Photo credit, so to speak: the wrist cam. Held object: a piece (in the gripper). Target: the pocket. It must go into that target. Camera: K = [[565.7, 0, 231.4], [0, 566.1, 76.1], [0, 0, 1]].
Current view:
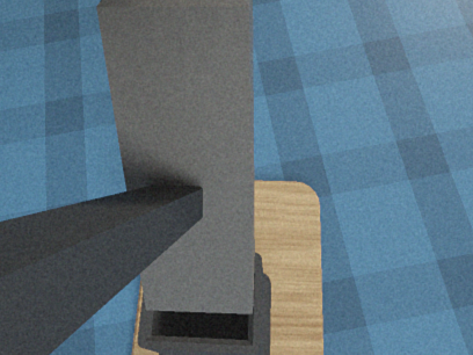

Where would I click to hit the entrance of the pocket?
(201,298)
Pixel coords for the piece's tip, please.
(203,282)
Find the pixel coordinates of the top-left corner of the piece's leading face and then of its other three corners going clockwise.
(162,255), (250,258), (248,312), (151,309)
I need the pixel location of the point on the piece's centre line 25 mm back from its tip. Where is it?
(196,196)
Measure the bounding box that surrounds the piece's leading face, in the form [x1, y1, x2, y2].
[151, 255, 250, 312]
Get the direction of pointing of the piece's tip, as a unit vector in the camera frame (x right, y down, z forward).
[0.03, 0.86, 0.52]
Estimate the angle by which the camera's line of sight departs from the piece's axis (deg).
39
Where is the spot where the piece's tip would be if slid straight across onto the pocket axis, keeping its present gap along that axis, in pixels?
(191,287)
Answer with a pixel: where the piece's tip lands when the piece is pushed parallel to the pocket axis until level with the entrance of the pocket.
(211,294)
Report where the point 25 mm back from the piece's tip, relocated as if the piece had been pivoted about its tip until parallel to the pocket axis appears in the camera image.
(187,259)
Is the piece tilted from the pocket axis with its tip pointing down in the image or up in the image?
Down
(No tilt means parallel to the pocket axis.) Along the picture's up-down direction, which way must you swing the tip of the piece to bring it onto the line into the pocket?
Upward
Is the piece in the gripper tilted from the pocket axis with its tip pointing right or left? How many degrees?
2 degrees left
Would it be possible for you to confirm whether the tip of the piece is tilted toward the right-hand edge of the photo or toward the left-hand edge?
It is tilted toward the left-hand edge.
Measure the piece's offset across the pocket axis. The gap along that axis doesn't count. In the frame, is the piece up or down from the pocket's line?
It's up from the line in the frame.
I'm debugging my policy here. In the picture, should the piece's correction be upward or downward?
Downward
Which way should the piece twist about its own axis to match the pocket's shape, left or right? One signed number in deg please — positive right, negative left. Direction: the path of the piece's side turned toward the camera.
-1
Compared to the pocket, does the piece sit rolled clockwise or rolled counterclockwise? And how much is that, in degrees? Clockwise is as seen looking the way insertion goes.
1 degree counterclockwise
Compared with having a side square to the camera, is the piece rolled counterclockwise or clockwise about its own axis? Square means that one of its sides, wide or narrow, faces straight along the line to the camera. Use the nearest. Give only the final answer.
Clockwise
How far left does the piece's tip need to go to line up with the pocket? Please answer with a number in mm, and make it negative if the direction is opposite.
2.4
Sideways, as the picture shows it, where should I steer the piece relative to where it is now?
Further left
